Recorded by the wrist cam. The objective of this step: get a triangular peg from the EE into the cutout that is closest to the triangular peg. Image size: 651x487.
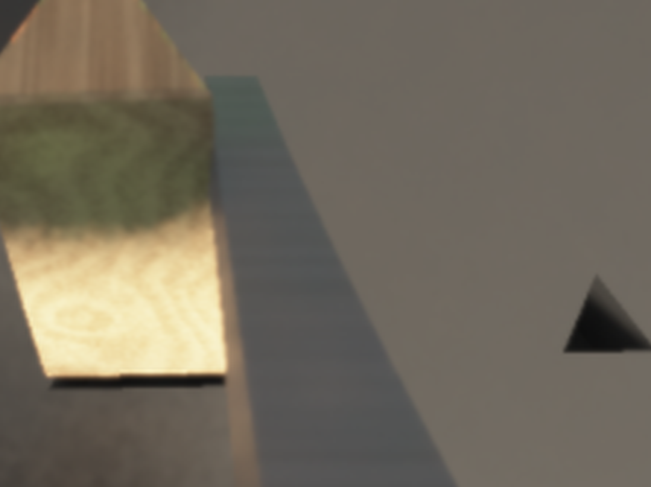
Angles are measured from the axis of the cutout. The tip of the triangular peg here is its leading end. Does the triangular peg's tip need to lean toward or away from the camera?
It needs to lean away from the camera.
